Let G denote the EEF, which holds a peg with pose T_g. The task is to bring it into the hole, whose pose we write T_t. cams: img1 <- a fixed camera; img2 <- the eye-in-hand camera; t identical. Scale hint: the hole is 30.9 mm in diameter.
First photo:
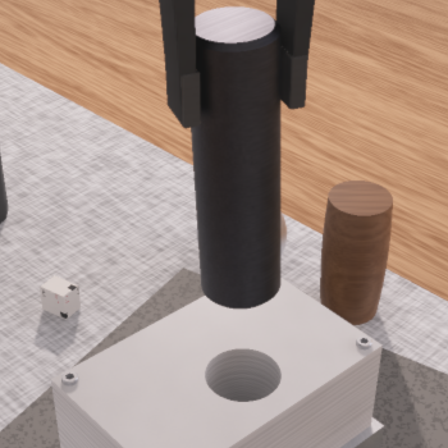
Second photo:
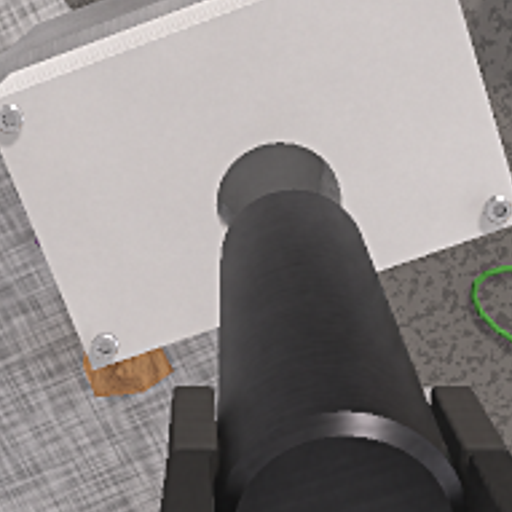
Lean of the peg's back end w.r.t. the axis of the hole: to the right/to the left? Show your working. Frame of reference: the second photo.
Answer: Tip at (292, 256)
50 mm back along its center line: (309, 351)
If it were straight, that would be at (322, 351)
The difference has a component of 12.6 px to the left
At about 6.11 px/mm, that's 12.6 / 6.11 = 2.1 mm
Its back end leans asin(2.1 / 50) = 2° that way, so its tip points to the right
So: Left
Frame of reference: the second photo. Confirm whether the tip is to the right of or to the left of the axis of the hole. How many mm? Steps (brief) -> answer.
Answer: Tip at (292, 256), hole at (278, 203)
Gap along the axis ≈ 44.7 mm
Pushed straight in, it lands at (274, 199)
Its miss has a component of 3.4 px to the left
Scale that way ≈ 4.07 px/mm
Offset = 3.4 / 4.07 = 0.8 mm
So: Left, 0.8 mm
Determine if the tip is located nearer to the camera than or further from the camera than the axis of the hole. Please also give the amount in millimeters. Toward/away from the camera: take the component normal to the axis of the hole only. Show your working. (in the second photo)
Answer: The second photo: tip at (292, 256), hole at (278, 203)
The first photo: tip at (241, 286), hole at (243, 374)
Let g be the gap along the axis, d the offset away from the second photo's camera, and s the offset to the right in the second photo
s ≈ -0.8 mm
In the second photo it looks 11.3 mm out along the axis: 0.28 g + 0.96 d + 0.01 s = 11.3
In the first photo it looks 32.6 mm out along the axis: 0.72 g - 0.52 d + 0.46 s = 32.6
Solving: g = 44.8 mm, d = -1.3 mm
So: Nearer, 1.3 mm
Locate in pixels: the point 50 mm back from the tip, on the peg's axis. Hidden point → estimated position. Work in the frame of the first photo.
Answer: (237, 173)
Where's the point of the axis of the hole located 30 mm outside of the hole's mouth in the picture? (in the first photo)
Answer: (244, 317)
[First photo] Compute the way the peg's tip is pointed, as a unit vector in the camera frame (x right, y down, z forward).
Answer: [0.02, 0.78, 0.63]
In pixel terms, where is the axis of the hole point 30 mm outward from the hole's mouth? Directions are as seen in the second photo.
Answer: (291, 240)
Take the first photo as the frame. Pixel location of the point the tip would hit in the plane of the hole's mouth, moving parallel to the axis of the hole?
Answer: (239, 373)
